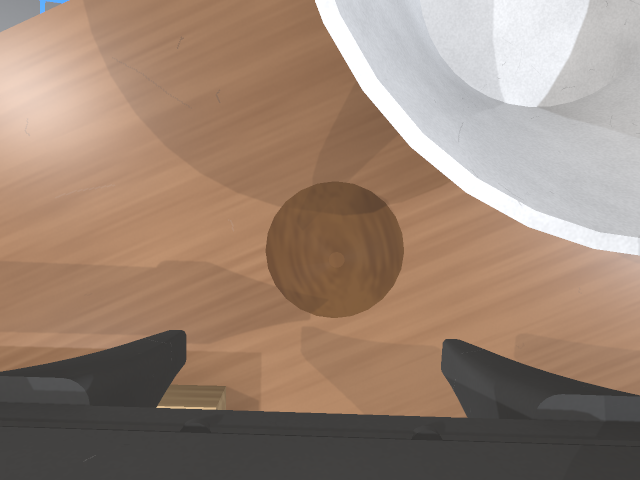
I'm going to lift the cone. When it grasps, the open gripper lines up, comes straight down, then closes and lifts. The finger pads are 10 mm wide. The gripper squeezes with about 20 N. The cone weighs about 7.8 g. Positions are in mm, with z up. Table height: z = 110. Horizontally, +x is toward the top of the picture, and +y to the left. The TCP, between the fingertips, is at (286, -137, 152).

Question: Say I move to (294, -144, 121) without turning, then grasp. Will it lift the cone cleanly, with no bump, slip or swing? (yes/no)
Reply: no

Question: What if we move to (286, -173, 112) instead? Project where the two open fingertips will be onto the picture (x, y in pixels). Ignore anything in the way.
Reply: (316, 305) and (509, 312)

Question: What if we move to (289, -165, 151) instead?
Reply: (287, 336) and (540, 344)

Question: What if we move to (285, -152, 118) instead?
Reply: (257, 314) and (457, 321)

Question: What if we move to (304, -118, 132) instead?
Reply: (144, 269) and (366, 276)

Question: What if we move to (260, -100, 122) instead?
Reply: (108, 384) and (309, 390)

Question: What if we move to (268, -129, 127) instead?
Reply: (187, 369) and (395, 376)
